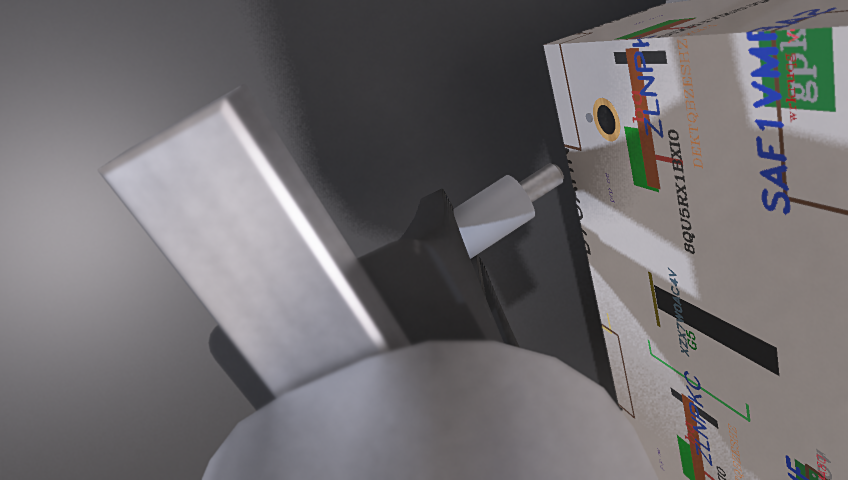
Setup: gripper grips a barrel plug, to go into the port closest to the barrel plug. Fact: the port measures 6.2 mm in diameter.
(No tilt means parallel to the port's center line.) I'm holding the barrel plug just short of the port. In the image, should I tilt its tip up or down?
Down
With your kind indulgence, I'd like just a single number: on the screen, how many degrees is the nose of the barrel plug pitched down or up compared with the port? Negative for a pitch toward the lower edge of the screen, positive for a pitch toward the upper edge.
+11.3°
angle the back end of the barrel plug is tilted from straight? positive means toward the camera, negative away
-3.3°
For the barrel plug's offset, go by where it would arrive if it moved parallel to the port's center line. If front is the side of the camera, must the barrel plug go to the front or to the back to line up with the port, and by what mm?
To the front, 21 mm.
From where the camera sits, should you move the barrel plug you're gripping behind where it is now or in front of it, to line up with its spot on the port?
In front
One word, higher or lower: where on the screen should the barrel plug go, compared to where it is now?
higher
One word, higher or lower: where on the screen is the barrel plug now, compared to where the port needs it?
lower
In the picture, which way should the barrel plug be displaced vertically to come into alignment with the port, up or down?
Up
